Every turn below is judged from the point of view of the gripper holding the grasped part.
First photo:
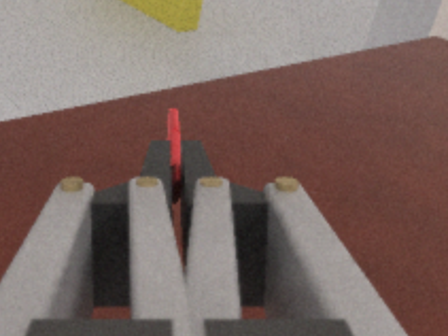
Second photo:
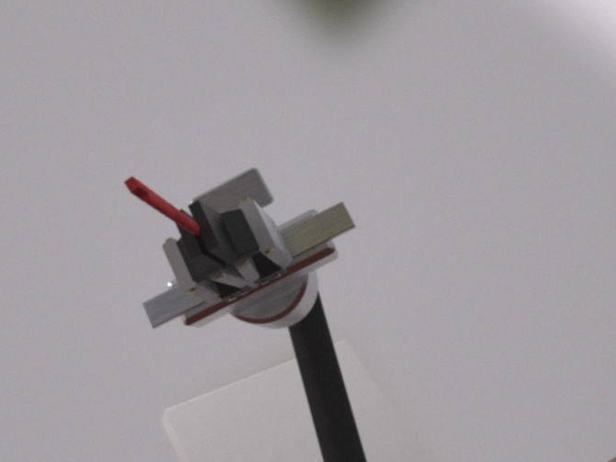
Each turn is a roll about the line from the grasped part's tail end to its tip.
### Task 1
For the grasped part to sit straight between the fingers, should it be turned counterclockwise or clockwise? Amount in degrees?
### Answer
Counterclockwise, 9°
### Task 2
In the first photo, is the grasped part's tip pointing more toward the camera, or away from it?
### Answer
Away
